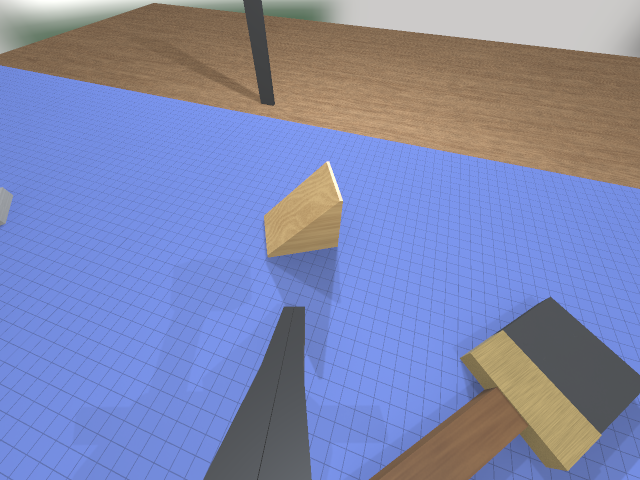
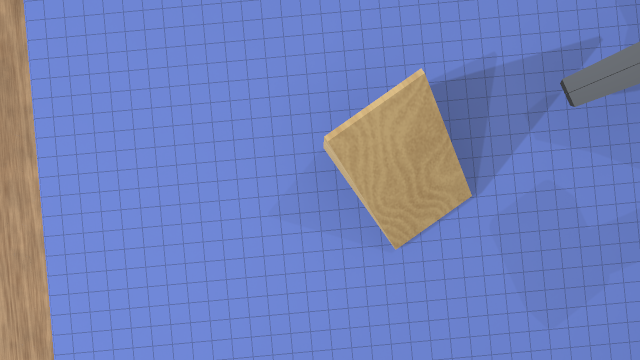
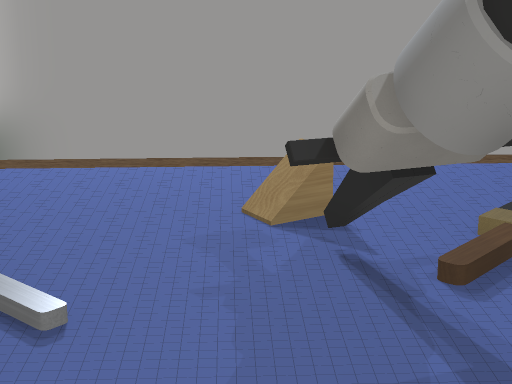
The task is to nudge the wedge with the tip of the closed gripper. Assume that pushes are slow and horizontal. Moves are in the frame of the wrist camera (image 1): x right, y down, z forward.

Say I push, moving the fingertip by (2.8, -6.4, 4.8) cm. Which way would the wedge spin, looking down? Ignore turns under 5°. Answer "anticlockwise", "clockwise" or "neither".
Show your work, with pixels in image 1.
The push goes from (294, 314) to (337, 212).
In image 1, it goes mostly up.
The center of mass is at (308, 216).
The push's line passes right of the center of mass.
Pushing up, right of the center of mass, turns it counterclockwise.
Answer: anticlockwise

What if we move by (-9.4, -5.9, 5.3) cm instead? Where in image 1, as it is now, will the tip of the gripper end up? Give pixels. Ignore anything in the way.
(182, 219)
